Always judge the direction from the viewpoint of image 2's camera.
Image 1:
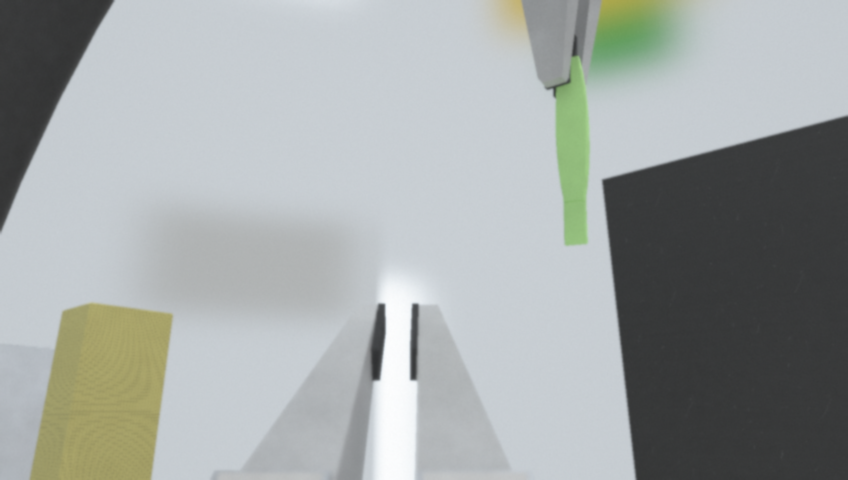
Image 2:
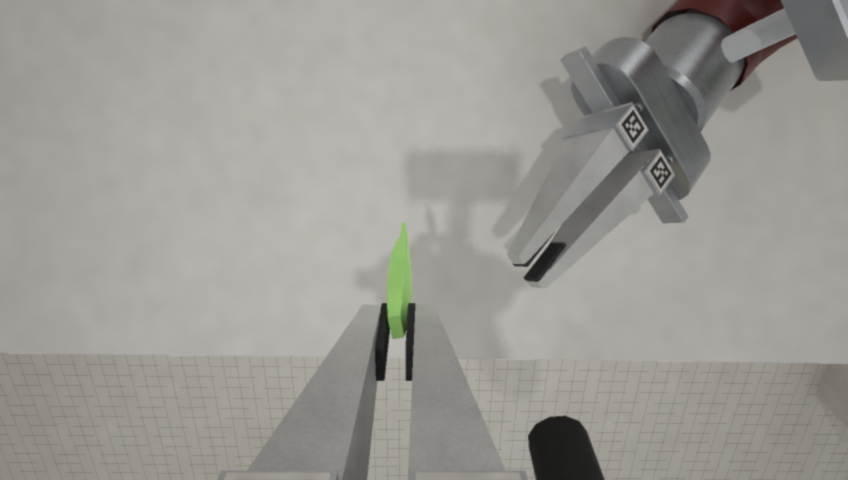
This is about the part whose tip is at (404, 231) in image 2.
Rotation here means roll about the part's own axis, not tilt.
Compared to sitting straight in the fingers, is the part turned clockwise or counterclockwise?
Counterclockwise
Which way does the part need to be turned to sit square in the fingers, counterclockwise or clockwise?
Clockwise
